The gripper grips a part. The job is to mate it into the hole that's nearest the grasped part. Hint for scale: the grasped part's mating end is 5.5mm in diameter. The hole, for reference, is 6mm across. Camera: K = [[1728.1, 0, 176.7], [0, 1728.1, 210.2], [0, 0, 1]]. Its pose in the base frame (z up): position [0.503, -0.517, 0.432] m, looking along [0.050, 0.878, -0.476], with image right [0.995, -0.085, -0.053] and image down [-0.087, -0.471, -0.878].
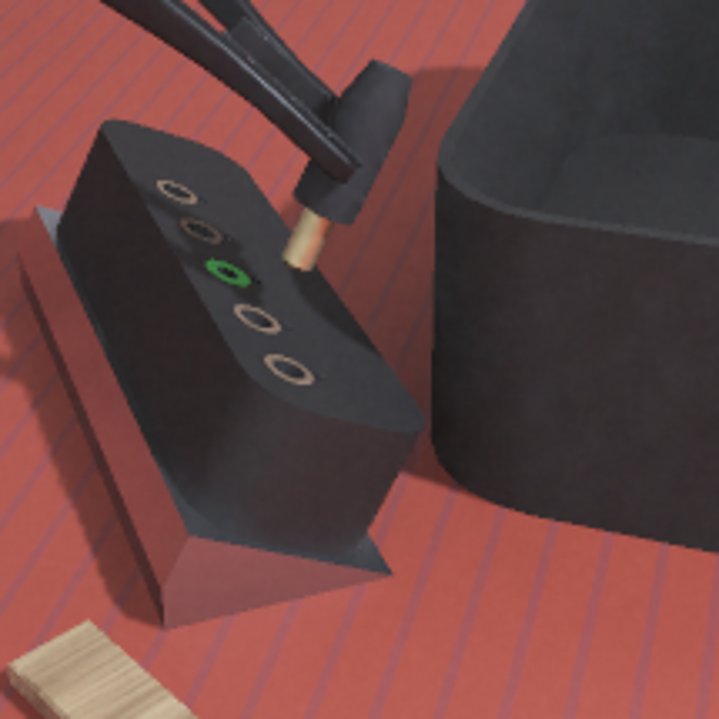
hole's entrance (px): (257, 318)
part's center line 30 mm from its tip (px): (374, 105)
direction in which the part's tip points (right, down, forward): [-0.41, 0.87, 0.26]
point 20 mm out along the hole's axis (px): (307, 216)
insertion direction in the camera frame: [-0.39, 0.86, 0.32]
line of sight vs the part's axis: 75°
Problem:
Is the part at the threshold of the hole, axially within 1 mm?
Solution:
no
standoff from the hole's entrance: 10.7 mm
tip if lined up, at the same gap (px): (283, 264)
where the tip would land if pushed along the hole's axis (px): (267, 320)
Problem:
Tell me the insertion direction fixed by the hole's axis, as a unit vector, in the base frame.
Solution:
[-0.45, -0.09, -0.89]
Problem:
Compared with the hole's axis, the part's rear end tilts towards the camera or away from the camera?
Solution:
away
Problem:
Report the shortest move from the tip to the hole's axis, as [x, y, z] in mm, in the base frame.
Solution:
[-1.9, -0.9, 1.1]
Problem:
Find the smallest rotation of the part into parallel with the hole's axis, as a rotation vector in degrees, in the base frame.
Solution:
[3, -2, -2]
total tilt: 4°
